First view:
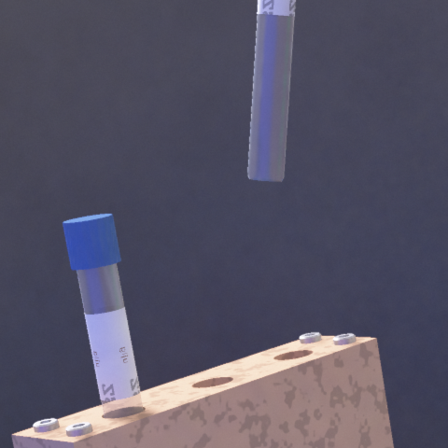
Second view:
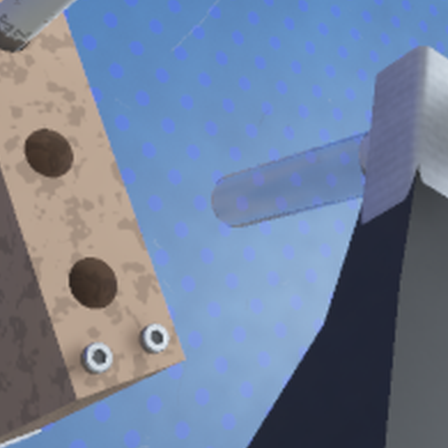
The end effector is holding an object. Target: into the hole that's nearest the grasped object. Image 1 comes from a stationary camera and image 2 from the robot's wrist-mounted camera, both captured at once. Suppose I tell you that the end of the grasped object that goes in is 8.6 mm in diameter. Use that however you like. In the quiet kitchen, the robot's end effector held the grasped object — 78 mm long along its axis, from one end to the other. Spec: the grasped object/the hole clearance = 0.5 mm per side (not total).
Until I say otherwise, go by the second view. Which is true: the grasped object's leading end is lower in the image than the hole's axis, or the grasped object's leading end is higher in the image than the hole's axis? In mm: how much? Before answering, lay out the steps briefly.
Tip at (232, 201), hole at (93, 283)
Gap along the axis ≈ 42.6 mm
Pushed straight in, it lands at (92, 284)
Its miss has a component of 0.7 px toward the bottom of the picture
Scale that way ≈ 5.56 px/mm
Offset = 0.7 / 5.56 = 0.1 mm
=> 0.1 mm lower
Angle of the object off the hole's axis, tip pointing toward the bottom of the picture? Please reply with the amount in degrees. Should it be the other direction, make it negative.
-8
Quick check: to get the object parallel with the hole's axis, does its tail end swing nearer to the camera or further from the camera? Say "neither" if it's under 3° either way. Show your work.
If it were straight, the object would be seen about 42° from end-on
It's seen about 33° from end-on
Its tail end leans 42 - 33 = 9° nearer to the camera, so its tip points further from the camera
=> Further
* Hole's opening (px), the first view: (293, 355)
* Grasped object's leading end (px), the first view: (265, 180)
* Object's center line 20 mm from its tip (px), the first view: (270, 94)
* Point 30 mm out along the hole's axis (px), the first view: (273, 232)
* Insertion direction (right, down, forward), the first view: [0.15, 0.97, 0.17]
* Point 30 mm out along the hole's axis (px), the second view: (188, 226)
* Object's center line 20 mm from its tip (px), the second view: (305, 180)
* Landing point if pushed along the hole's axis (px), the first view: (294, 354)
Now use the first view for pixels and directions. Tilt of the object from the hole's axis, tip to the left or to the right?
Left
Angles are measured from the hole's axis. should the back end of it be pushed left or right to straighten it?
left
